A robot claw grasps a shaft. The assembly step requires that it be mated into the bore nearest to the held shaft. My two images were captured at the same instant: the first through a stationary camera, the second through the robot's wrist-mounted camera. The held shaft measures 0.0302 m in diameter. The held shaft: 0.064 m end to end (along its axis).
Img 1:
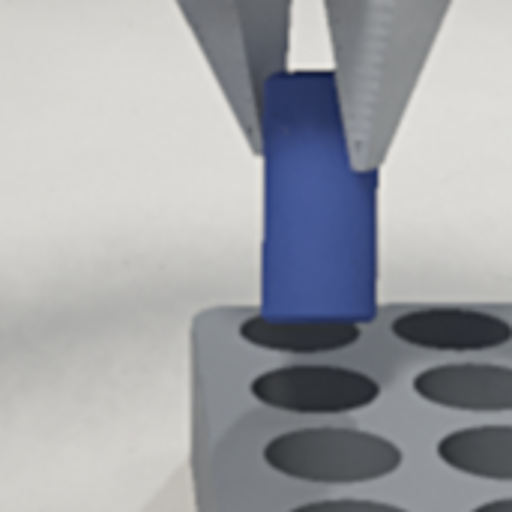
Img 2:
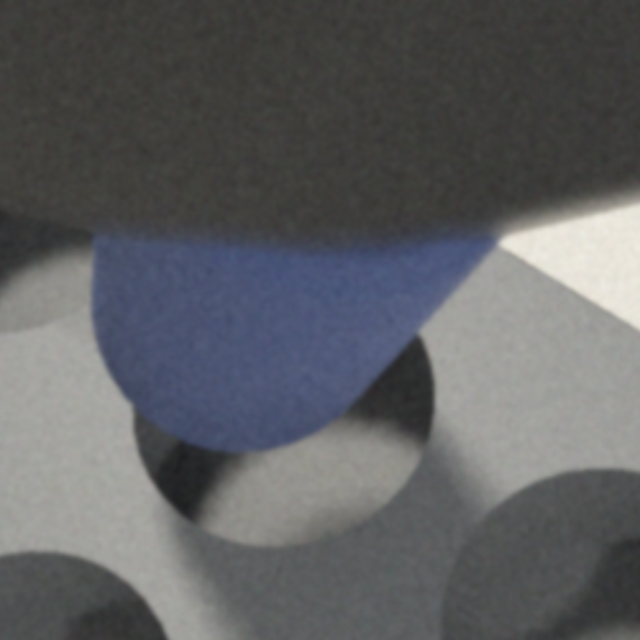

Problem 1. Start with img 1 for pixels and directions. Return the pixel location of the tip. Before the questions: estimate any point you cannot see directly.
(318, 323)
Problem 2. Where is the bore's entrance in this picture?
(315, 388)
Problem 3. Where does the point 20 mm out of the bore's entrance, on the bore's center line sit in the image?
(317, 317)
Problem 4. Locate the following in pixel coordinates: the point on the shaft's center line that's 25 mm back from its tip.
(319, 226)
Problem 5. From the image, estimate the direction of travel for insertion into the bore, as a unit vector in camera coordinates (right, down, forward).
[0.01, 0.90, 0.43]
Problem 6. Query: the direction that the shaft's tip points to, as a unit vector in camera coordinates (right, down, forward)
[-0.01, 1.00, 0.08]
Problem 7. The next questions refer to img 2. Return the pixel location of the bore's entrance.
(282, 397)
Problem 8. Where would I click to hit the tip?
(239, 306)
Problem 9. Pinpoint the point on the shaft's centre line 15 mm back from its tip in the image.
(256, 267)
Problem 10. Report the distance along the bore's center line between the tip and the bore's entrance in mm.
19.1 mm
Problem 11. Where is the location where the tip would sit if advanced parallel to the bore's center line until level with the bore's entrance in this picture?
(266, 386)
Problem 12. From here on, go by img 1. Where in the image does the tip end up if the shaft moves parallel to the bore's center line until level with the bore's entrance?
(316, 391)
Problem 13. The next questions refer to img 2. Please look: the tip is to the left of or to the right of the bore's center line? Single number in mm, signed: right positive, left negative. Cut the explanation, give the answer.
-1.3
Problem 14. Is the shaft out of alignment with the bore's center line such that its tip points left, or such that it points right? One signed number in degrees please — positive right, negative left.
-10
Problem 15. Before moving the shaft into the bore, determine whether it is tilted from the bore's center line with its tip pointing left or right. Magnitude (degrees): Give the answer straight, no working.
10 deg left
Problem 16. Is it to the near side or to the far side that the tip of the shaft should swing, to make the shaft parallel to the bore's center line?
Near side
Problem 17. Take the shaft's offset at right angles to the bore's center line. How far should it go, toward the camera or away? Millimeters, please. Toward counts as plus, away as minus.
+1.9 mm
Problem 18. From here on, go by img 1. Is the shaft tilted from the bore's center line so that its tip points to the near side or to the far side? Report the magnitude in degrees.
21 deg to the near side
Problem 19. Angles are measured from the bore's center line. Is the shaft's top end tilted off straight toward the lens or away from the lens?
Away from the lens, 21 degrees.
